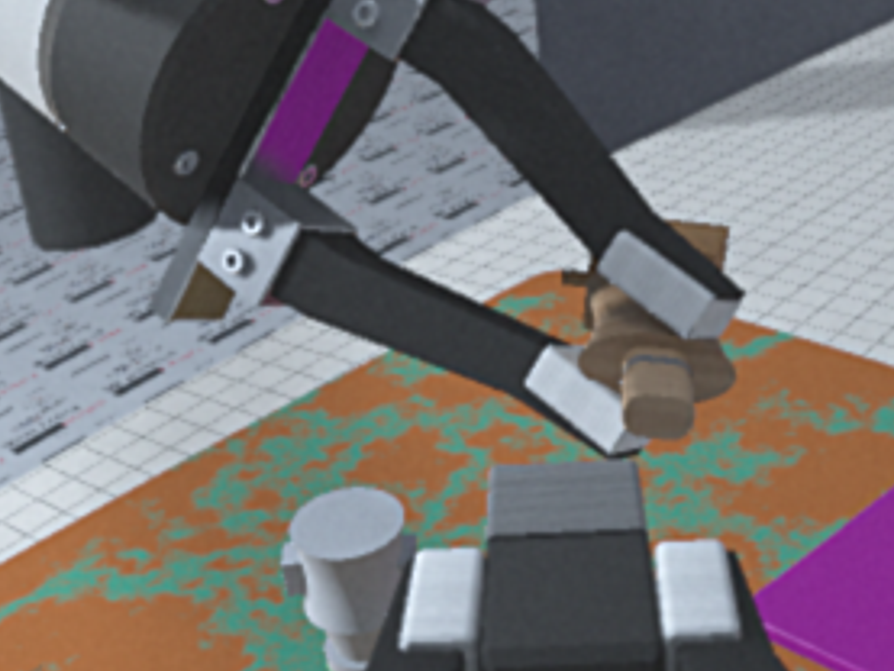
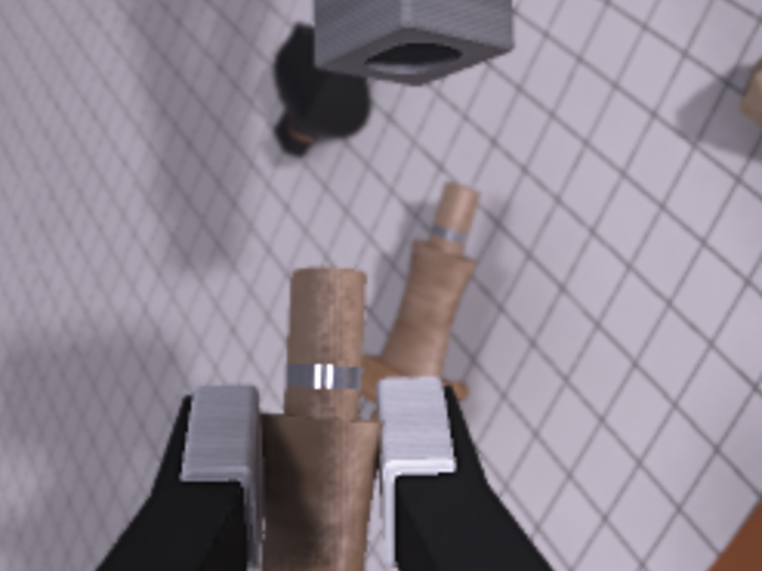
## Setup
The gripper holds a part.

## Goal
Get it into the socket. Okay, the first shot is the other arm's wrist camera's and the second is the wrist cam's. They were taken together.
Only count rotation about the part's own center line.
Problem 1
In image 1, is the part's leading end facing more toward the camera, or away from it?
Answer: toward
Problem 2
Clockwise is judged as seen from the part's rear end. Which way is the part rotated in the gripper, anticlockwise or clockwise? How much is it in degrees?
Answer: 26 degrees clockwise
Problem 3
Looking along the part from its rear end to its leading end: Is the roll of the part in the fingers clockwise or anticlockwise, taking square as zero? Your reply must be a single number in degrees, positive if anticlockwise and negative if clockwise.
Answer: -26
